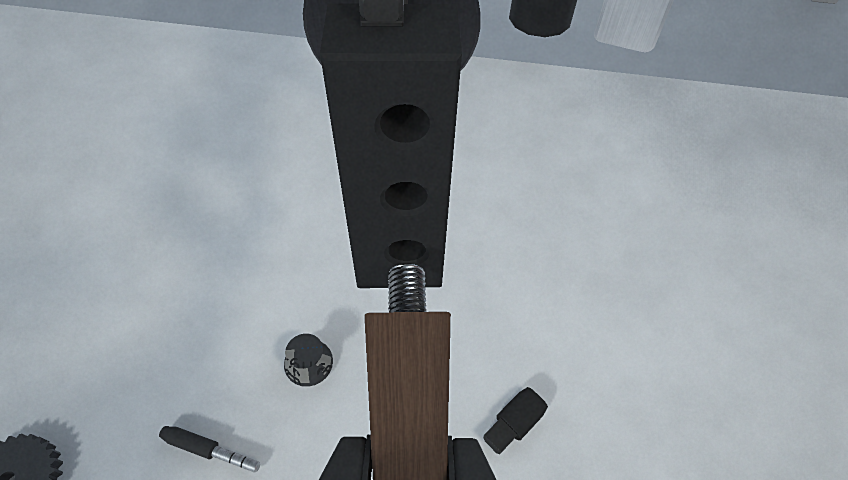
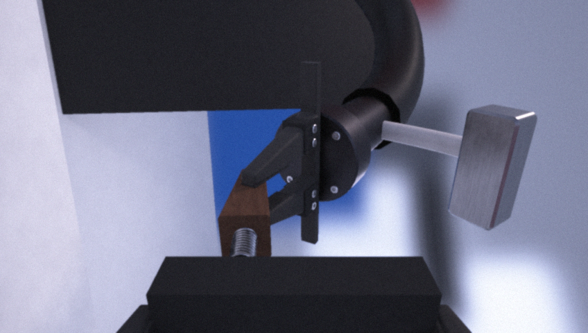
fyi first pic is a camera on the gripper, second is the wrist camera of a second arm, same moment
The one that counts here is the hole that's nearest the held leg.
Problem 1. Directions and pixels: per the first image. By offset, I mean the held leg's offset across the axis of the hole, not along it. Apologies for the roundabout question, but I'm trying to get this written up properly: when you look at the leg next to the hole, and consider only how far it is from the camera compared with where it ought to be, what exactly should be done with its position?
Move it farther from the camera
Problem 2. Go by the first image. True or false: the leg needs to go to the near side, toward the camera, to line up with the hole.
False
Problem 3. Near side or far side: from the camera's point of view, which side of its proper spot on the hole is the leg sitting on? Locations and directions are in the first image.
Near side
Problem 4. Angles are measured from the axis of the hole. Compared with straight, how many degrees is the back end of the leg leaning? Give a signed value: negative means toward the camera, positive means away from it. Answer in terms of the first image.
+2°
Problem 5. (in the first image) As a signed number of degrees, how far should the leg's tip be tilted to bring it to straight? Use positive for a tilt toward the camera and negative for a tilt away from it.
-2°
